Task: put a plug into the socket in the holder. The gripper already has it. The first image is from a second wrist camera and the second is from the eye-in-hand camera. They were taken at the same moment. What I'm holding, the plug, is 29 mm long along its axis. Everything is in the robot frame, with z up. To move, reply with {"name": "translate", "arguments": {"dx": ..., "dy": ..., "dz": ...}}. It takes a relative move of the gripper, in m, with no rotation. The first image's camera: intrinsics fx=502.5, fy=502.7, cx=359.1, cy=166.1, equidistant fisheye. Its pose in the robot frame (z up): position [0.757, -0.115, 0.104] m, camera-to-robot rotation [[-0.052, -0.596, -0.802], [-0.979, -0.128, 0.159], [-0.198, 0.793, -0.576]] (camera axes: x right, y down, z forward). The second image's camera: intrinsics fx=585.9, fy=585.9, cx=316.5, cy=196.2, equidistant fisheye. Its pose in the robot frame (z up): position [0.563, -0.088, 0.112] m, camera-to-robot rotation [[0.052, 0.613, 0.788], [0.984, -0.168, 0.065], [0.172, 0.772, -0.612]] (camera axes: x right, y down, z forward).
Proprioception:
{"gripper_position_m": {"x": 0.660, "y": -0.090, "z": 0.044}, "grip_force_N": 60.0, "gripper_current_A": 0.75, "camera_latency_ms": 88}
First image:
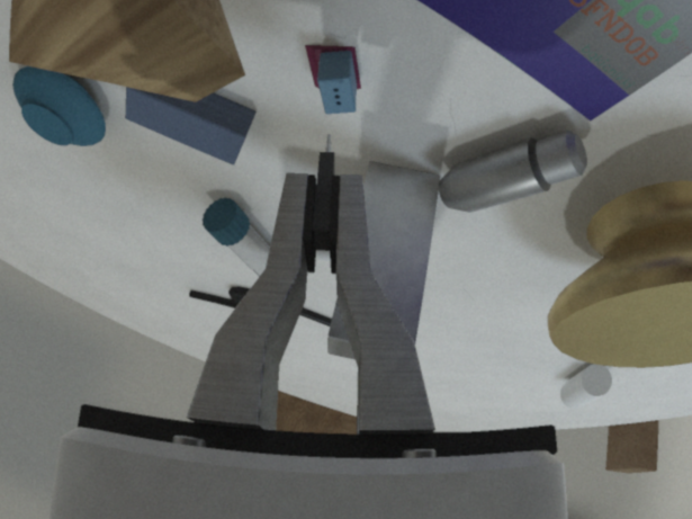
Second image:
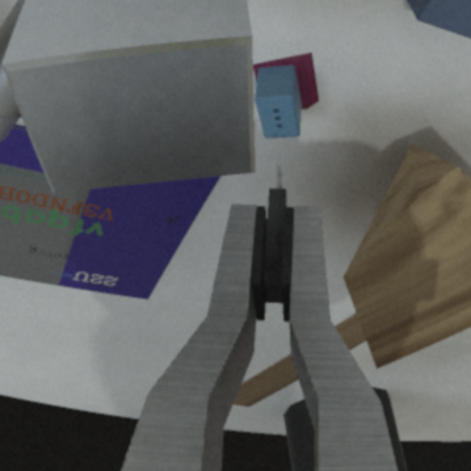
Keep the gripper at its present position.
{"name": "translate", "arguments": {"dx": 0.000, "dy": 0.000, "dz": 0.000}}
